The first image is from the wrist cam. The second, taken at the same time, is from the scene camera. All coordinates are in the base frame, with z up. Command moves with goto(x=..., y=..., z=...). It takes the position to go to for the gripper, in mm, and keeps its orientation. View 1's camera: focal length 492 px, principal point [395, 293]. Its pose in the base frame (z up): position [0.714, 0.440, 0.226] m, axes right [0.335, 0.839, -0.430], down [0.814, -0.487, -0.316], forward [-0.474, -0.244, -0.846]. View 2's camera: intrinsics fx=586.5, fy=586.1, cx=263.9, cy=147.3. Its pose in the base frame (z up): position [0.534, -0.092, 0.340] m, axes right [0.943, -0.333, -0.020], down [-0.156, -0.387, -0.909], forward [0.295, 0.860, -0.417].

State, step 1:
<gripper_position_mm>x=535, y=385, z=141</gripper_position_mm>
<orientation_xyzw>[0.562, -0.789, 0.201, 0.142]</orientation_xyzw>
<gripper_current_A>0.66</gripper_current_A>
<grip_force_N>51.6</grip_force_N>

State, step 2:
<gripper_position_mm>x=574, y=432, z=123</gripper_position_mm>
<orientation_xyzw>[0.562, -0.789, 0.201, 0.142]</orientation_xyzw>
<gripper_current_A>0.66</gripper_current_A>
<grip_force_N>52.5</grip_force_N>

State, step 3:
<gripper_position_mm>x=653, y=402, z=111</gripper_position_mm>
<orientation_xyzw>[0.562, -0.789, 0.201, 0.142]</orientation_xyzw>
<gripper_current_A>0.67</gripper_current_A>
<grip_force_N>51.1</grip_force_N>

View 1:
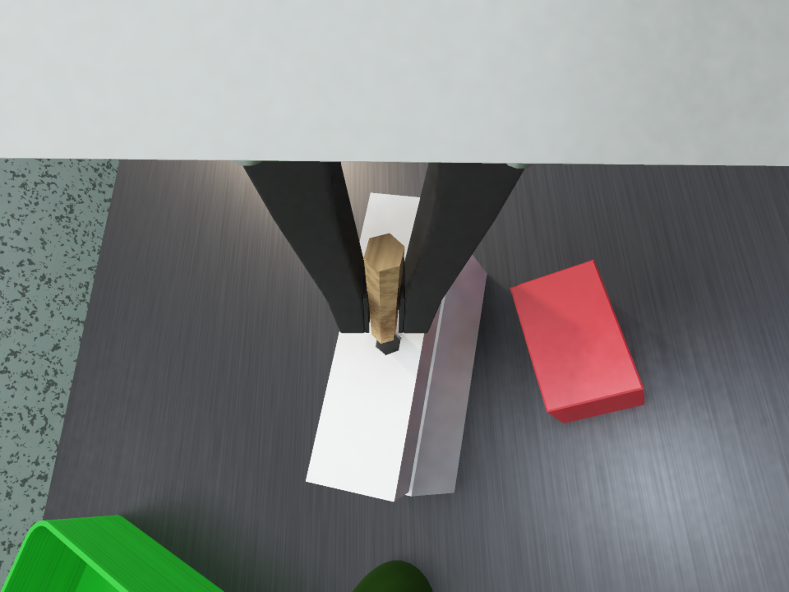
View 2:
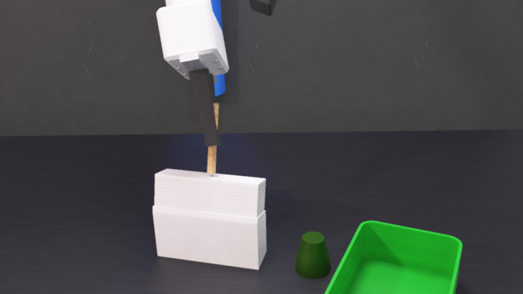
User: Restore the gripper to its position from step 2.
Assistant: goto(x=574, y=432, z=123)
